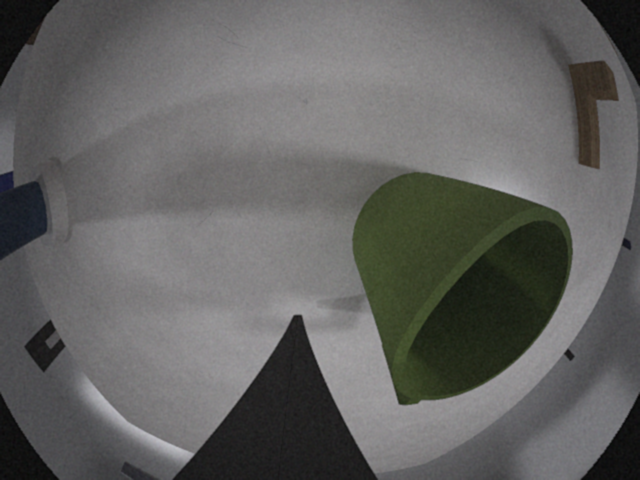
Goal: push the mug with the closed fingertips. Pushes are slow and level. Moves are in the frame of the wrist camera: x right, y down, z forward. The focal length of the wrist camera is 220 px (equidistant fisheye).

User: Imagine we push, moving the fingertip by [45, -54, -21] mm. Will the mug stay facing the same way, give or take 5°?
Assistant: No

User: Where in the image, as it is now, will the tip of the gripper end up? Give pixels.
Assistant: [386, 222]
